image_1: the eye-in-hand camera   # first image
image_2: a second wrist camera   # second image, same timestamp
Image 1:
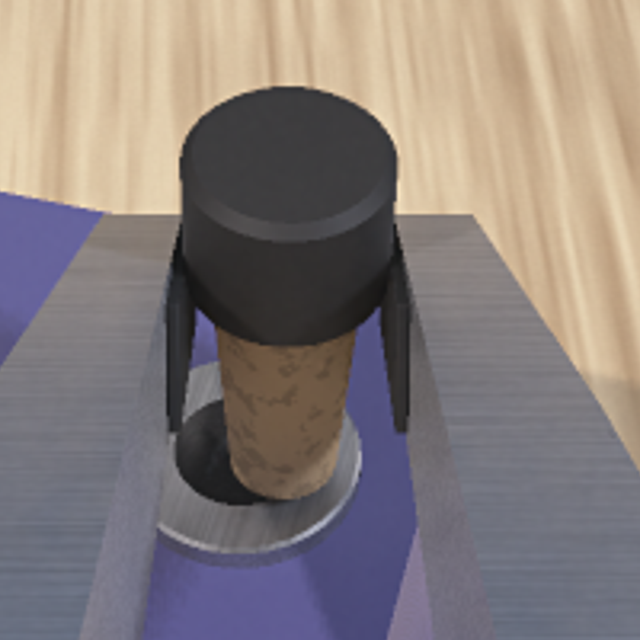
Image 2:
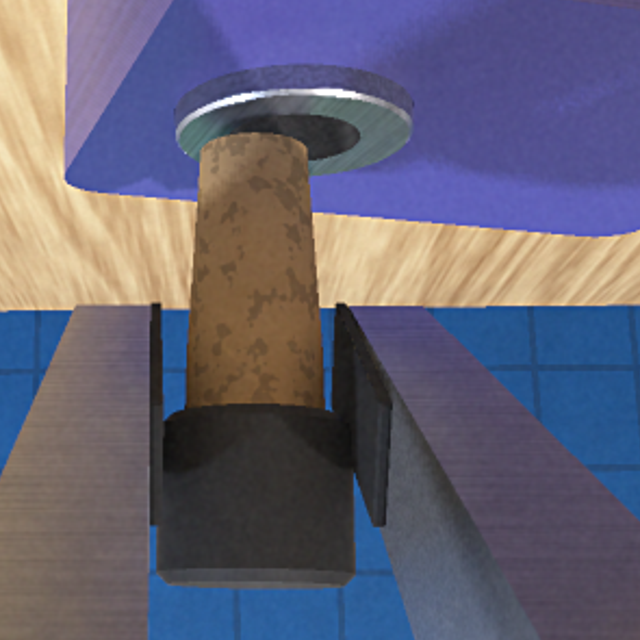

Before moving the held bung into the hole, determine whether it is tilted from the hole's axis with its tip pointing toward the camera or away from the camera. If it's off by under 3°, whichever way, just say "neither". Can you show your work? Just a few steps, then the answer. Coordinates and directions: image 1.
Tip at (283, 454)
30 mm back along its center line: (287, 239)
If it were straight, that would be at (282, 239)
The difference has a component of 0.0 px away from the camera
At about 8.89 px/mm, that's 0.0 / 8.89 = 0.0 mm
Its tail end leans asin(0.0 / 30) = 0° that way
=> neither

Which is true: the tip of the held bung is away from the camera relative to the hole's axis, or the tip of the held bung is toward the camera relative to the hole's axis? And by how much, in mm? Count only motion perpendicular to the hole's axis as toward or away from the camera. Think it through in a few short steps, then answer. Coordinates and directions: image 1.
Image 1: tip at (283, 454), hole at (241, 449)
Image 2: tip at (253, 152), hole at (293, 139)
Let g be the gap along the axis, d the offset away from image 1's camera, and s the offset to the right in image 1
s ≈ 4.0 mm
In image 1 it looks -0.6 mm out along the axis: 0.59 g + 0.81 d - 0.01 s = -0.6
In image 2 it looks 1.1 mm out along the axis: 0.93 g + 0.36 d - 0.03 s = 1.1
Solving: g = 2.2 mm, d = -2.3 mm
=> toward, 2.3 mm
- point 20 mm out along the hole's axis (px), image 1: (237, 314)
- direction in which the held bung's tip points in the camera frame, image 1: [-0.01, 0.69, 0.72]
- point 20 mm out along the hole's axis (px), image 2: (298, 341)
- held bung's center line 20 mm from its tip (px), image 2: (254, 358)
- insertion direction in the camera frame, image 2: [0.00, -0.97, 0.26]
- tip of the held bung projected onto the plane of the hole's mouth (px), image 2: (253, 131)
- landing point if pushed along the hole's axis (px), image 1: (283, 468)

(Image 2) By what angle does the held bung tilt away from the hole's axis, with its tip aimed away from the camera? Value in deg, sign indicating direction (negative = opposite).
0

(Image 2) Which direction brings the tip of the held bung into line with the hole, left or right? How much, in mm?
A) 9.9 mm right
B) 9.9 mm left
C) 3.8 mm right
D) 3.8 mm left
C

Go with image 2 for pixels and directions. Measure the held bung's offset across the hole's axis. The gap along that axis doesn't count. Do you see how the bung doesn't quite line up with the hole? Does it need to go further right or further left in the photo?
It needs to go further right.
